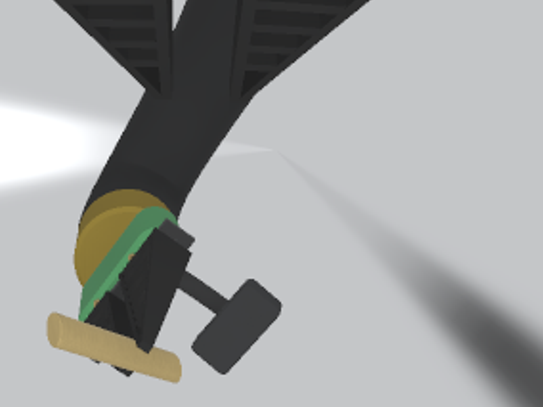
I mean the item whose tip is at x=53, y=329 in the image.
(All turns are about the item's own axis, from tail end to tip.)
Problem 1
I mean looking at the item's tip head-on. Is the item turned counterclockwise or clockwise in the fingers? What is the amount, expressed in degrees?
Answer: Clockwise, 19°

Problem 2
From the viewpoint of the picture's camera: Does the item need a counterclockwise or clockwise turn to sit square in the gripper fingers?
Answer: Counterclockwise

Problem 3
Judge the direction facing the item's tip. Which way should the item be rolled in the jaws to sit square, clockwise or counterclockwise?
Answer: Counterclockwise

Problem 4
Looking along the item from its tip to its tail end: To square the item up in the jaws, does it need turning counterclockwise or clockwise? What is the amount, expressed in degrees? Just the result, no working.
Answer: Counterclockwise, 19°

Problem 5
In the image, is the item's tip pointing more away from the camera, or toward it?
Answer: Toward
